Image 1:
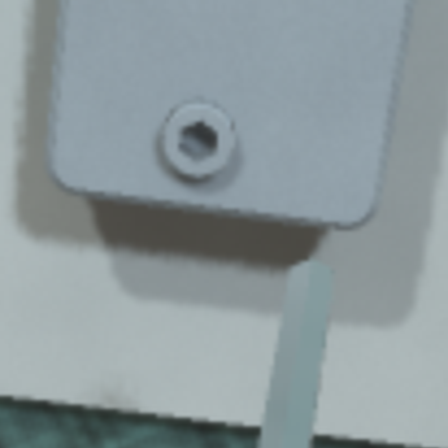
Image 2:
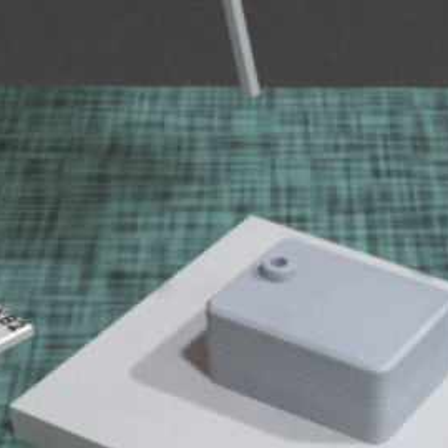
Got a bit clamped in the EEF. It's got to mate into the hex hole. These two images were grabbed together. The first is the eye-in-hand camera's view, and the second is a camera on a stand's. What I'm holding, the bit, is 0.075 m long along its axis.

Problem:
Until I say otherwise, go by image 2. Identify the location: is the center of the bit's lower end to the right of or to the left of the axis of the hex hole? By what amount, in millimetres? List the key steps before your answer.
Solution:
Tip at [251, 95], hex hole at [278, 262]
Gap along the axis ≈ 57.3 mm
Pushed straight in, it lands at [257, 282]
Its miss has a component of 21.8 px left
Scale that way ≈ 3.51 px/mm
Offset = 21.8 / 3.51 = 6.2 mm
Answer: left, 6.2 mm

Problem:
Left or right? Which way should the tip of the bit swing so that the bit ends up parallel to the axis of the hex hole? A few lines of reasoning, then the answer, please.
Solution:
Tip at [251, 95]
20 mm back along its center line: [235, 17]
If it were straight, that would be at [249, 21]
The difference has a component of 14.8 px left
At about 4.02 px/mm, that's 14.8 / 4.02 = 3.7 mm
Its rear end leans asin(3.7 / 20) = 11° that way, so its tip points right
Answer: left

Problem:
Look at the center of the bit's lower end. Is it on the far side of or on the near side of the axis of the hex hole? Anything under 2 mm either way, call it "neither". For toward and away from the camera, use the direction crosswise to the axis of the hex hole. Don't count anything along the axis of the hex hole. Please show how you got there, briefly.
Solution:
Image 2: tip at [251, 95], hex hole at [278, 262]
Image 1: tip at [312, 277], hex hole at [198, 142]
Let g be the gap along the axis, d the offset away from image 2's camera, and s the offset to the right in image 2
s ≈ -6.2 mm
In image 2 it looks 42.6 mm out along the axis: 0.84 g + 0.54 d = 42.6
In image 1 it looks 12.0 mm across the axis (right is positive): -0.87 d - 0.49 s = 12.0
Solving: g = 57.3 mm, d = -10.3 mm
Answer: near side

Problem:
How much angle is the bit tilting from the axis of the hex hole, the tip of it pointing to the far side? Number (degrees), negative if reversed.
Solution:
-14

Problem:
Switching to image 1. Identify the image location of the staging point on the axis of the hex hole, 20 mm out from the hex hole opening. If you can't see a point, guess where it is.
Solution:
[196, 179]

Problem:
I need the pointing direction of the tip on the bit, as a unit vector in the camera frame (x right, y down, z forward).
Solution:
[0.12, -0.64, 0.76]

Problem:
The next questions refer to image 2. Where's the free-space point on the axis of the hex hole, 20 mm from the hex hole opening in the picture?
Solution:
[277, 201]

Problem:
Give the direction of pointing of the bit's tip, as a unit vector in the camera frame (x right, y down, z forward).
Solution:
[0.17, 0.87, 0.47]

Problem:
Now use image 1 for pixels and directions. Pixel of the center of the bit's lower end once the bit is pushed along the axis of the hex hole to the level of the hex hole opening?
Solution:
[291, 149]

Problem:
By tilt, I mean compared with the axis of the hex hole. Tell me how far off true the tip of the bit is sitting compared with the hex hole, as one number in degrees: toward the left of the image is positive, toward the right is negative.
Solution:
-7°

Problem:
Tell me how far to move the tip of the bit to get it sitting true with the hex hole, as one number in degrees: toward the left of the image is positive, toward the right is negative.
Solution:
7°

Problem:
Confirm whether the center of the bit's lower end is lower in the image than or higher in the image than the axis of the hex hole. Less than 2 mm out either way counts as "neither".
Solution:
neither
